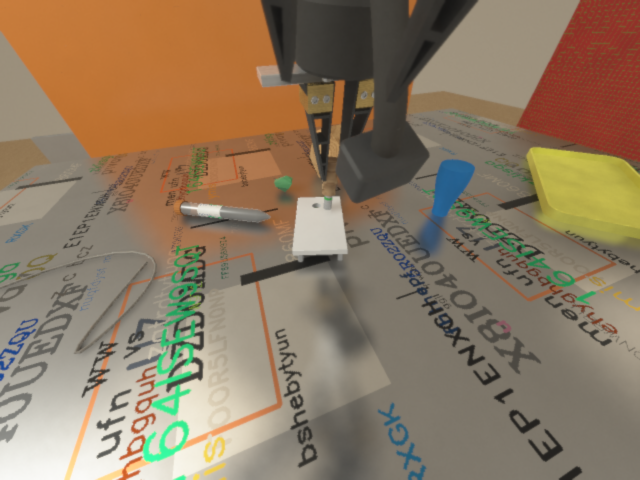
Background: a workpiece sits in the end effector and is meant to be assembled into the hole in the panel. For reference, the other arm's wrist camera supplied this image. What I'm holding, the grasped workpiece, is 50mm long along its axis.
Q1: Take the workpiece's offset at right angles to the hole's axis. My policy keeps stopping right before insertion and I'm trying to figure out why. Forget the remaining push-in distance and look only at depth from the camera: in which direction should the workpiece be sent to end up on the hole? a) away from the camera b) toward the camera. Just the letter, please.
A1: a
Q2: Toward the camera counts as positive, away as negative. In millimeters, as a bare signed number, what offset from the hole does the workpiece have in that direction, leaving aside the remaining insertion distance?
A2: 8
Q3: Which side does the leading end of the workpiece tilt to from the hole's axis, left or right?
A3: Left
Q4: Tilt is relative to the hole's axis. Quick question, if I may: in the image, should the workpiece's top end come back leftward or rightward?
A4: It should come back 5° leftward.
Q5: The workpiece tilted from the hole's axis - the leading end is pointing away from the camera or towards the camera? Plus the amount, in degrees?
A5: Towards, 2 deg
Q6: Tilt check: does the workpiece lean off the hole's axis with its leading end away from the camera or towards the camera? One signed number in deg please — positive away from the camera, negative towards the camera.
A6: -2
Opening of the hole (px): [316, 205]
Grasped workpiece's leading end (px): [327, 208]
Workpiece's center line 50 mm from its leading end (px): [332, 159]
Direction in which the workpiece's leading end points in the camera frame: [-0.07, 0.76, 0.65]
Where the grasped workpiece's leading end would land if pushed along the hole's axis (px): [327, 209]
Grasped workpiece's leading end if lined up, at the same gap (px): [316, 204]
